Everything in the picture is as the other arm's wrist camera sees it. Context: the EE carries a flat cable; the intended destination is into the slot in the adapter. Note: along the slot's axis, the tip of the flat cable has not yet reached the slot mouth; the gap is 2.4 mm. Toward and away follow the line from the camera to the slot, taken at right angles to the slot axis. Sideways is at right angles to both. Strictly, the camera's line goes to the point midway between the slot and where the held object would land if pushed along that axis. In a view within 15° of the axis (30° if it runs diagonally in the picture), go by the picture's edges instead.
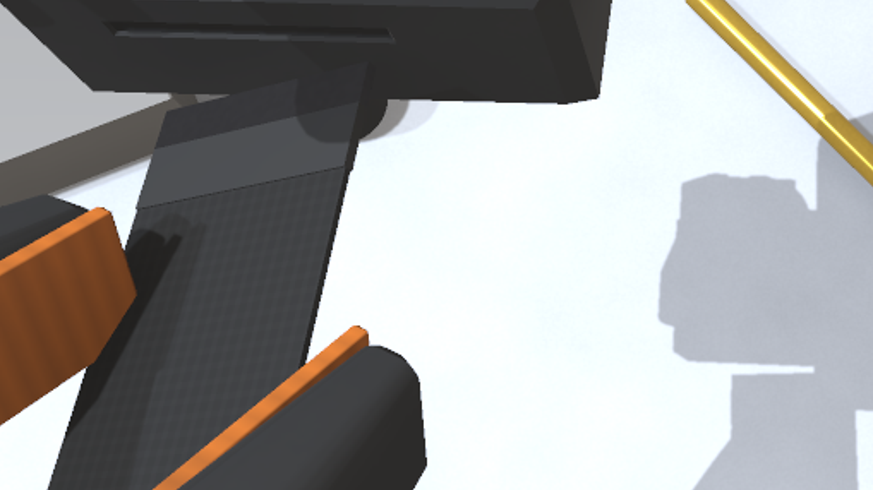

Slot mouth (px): (249, 32)
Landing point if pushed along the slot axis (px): (274, 67)
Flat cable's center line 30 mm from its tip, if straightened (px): (171, 424)
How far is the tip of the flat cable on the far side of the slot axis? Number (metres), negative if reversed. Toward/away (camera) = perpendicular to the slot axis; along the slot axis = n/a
0.0041
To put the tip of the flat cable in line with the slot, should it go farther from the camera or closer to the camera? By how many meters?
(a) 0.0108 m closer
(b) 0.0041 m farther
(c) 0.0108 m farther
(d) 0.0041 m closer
d
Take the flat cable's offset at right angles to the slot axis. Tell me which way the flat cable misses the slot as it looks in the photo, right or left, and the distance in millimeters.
Right, 2.5 millimeters
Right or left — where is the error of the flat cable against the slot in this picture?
Right
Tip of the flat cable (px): (267, 89)
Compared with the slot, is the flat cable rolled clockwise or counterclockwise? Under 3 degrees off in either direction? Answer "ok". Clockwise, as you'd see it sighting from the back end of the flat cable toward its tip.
Counterclockwise
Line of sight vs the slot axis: 58 degrees
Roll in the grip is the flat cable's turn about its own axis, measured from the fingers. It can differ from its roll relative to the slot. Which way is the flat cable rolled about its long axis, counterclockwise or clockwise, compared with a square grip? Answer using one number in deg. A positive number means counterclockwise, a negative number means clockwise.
19
